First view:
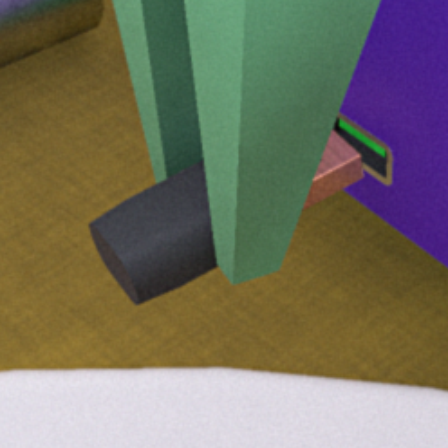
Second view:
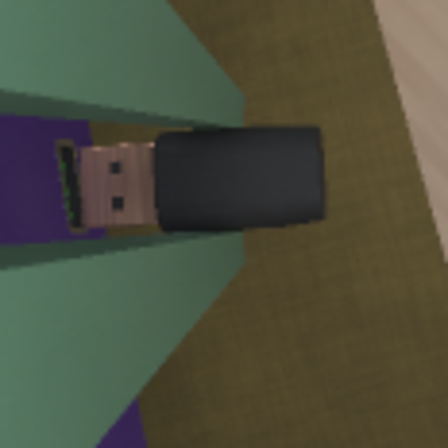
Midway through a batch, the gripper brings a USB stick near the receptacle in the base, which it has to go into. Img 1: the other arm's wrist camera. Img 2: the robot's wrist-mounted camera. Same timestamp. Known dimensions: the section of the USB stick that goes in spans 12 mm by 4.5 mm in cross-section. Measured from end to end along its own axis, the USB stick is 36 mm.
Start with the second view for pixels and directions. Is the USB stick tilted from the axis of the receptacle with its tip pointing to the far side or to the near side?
Near side
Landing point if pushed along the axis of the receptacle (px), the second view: x=69, y=191
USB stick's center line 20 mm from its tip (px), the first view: x=218, y=208
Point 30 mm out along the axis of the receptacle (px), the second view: x=254, y=148
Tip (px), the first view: x=339, y=144

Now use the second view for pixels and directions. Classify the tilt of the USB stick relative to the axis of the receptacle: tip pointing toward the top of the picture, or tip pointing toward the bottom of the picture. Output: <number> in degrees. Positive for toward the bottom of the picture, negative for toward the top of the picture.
-8

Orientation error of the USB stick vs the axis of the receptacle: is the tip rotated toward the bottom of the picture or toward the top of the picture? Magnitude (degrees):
Up, 8°
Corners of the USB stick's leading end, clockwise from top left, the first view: x=314, y=111, x=361, y=154, x=364, y=178, x=318, y=135
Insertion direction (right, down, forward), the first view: [0.78, -0.39, 0.48]

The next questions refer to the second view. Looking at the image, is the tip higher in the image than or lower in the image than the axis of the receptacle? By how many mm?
Lower, 1 mm

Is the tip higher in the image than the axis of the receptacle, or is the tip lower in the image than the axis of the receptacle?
Lower
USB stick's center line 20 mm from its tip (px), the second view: x=213, y=180
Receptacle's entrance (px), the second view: x=71, y=186
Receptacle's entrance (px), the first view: x=357, y=144
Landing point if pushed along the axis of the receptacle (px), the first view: x=353, y=136
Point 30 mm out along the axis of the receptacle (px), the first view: x=186, y=235

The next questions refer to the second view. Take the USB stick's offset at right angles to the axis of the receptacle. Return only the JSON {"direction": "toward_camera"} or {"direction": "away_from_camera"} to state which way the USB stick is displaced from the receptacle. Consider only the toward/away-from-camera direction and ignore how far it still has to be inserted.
{"direction": "toward_camera"}

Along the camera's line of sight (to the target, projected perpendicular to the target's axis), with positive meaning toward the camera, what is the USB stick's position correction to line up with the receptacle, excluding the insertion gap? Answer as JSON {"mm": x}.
{"mm": -1}
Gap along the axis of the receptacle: 3 mm
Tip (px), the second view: x=85, y=188
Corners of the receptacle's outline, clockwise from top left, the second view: x=58, y=145, x=72, y=147, x=85, y=227, x=71, y=227

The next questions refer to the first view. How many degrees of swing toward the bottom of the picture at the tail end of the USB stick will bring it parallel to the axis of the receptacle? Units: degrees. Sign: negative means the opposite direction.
0
